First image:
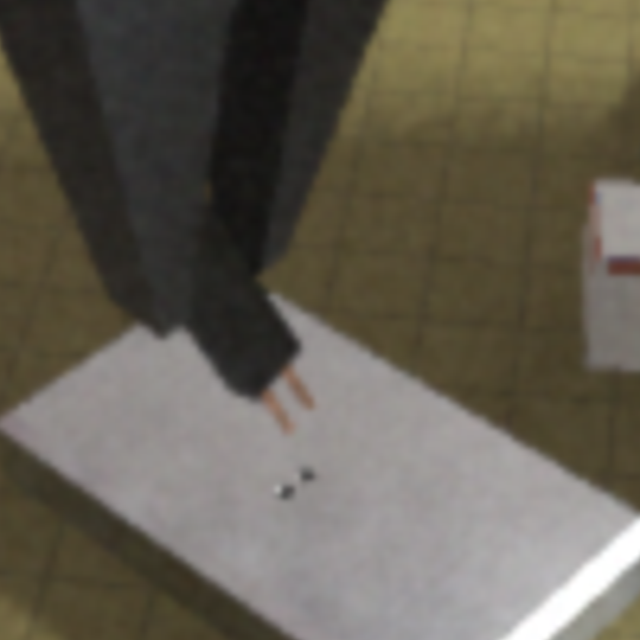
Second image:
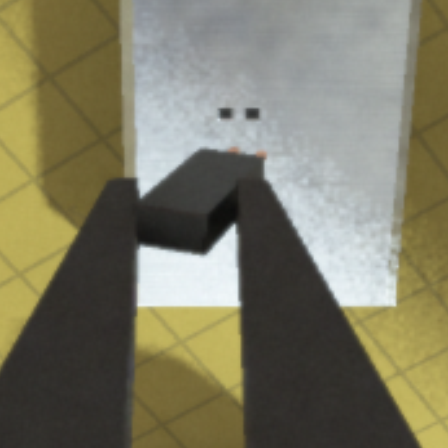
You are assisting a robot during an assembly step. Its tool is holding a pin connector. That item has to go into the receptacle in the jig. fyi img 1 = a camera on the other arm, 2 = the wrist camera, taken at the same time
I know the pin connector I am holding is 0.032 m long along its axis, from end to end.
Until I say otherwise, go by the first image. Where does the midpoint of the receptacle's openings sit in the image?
(295, 482)

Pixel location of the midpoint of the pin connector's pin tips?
(300, 418)

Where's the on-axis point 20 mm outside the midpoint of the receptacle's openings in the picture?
(292, 346)

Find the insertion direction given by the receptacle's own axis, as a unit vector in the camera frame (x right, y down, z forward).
[0.03, 0.74, 0.67]

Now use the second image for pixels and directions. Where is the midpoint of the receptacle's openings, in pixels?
(239, 114)

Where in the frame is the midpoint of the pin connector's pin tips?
(249, 153)

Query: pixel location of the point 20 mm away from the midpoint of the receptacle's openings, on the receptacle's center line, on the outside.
(244, 204)

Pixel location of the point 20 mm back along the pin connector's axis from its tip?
(201, 198)

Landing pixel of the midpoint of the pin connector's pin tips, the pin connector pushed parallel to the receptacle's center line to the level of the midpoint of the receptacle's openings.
(246, 115)

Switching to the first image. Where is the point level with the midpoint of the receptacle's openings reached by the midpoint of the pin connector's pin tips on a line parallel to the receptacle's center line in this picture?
(301, 478)

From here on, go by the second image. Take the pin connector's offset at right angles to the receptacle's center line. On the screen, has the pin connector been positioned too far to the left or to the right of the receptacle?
It has been positioned too far to the right.

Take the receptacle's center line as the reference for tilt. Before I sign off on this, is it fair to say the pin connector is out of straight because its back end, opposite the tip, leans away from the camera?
No

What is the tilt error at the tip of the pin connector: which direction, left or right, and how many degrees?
Right, 16°

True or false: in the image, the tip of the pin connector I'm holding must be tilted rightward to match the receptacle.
False

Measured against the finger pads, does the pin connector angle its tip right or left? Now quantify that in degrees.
Right, 18°

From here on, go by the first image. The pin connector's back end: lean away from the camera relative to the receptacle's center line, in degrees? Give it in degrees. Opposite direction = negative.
-1

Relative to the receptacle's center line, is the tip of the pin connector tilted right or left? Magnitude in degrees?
Right, 25°

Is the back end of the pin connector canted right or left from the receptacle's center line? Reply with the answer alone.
Left

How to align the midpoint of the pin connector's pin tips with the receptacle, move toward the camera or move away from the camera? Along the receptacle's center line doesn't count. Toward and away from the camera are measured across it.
Toward

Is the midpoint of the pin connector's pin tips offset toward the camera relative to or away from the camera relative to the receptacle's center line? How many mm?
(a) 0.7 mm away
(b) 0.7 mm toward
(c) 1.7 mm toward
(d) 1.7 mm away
a
